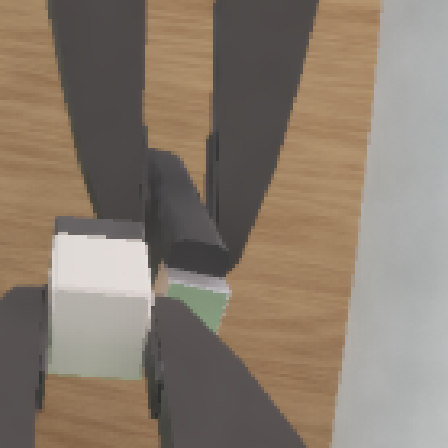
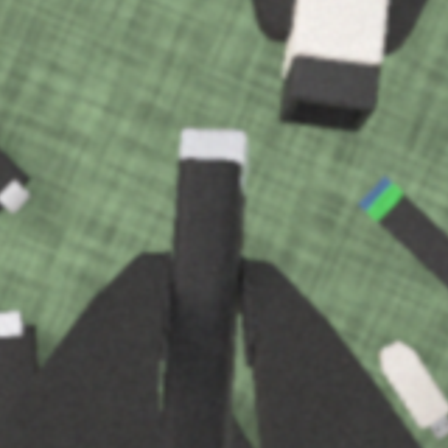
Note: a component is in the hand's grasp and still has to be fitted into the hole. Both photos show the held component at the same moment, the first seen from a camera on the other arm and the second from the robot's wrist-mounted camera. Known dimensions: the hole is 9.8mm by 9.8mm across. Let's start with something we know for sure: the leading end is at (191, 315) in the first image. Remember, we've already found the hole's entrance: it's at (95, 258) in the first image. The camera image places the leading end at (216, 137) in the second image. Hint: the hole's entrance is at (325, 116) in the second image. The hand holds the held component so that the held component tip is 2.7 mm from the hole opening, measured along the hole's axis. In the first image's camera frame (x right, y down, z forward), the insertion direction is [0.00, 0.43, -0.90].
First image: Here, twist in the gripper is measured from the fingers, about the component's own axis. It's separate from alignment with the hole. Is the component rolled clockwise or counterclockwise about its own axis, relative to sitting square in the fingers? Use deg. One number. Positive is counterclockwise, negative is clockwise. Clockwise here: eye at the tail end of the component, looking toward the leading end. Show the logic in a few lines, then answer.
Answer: Across its leading end, its midline runs from (162, 309) to (220, 321)
Square in the fingers, that would run from (161, 313) to (221, 317)
So it's rolled about 10° counterclockwise
=> +10
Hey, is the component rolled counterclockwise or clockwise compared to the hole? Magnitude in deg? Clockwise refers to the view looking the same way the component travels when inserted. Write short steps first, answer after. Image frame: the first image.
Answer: Across its leading end, its midline runs from (162, 309) to (220, 321)
Matched to the hole, that would run from (161, 313) to (221, 317)
So it's rolled about 10° counterclockwise
=> 10° counterclockwise
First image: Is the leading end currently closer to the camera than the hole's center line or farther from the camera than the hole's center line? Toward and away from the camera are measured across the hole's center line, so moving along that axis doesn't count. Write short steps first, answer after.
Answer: The first image: leading end at (191, 315), hole at (95, 258)
The second image: leading end at (216, 137), hole at (325, 116)
Let g be the gap along the axis, d the offset away from the first image's camera, and s the offset to the right in the first image
s ≈ 13.0 mm
In the first image it looks -9.0 mm out along the axis: 0.41 g - 0.91 d + 0.08 s = -9.0
In the second image it looks 4.7 mm out along the axis: 0.95 g + 0.29 d - 0.11 s = 4.7
Solving: g = 2.7 mm, d = 12.3 mm
=> farther
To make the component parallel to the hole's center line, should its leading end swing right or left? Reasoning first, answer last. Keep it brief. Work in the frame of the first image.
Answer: Leading end at (191, 315)
50 mm back along its center line: (151, 207)
If it were straight, that would be at (168, 195)
The difference has a component of 18.3 px left
At about 5.39 px/mm, that's 18.3 / 5.39 = 3.4 mm
Its tail end leans asin(3.4 / 50) = 4° that way, so its leading end points right
=> left
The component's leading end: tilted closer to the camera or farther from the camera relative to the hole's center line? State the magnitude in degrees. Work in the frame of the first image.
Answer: 2° closer
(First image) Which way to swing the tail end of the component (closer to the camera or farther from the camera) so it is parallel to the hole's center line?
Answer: closer
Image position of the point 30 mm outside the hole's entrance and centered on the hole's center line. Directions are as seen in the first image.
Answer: (92, 185)
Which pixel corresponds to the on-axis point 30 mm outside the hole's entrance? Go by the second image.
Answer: (304, 314)
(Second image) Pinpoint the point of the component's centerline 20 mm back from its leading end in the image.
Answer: (207, 263)
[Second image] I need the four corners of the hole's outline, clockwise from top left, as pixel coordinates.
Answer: (298, 101), (365, 110), (351, 130), (288, 121)
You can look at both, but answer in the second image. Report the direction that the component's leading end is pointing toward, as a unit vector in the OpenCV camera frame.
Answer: [0.08, -0.99, 0.13]
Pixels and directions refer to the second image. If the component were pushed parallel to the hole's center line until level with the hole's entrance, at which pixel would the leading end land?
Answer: (218, 120)
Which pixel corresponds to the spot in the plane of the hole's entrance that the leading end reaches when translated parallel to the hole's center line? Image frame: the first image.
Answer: (192, 323)
